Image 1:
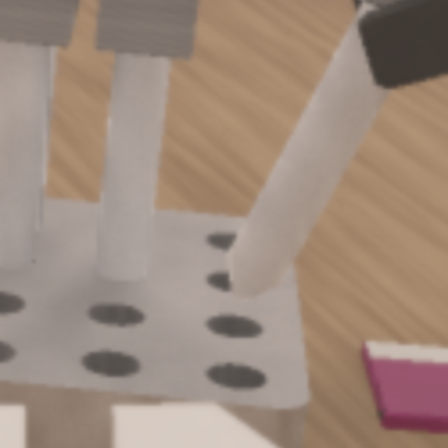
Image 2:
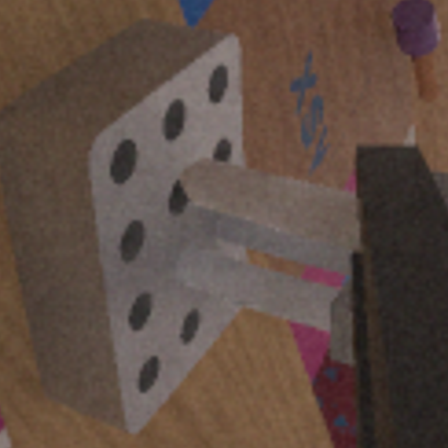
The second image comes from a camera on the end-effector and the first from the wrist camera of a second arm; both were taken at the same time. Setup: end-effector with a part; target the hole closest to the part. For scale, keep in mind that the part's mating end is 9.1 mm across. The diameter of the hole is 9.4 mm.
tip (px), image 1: [240, 294]
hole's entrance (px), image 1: [236, 376]
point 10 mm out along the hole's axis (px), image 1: [245, 316]
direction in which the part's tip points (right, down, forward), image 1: [-0.36, 0.69, 0.63]
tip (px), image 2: [184, 176]
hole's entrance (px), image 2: [124, 162]
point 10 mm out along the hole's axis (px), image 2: [166, 173]
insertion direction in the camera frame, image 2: [-0.90, -0.15, 0.40]
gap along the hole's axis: 1.34 cm
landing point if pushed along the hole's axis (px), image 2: [127, 160]
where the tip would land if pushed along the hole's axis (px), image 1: [228, 374]
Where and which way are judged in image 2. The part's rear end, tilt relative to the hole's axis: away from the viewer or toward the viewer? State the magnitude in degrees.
toward, 21°
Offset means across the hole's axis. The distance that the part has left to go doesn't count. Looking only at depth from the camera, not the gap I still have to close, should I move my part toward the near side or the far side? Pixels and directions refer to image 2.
Toward the near side.
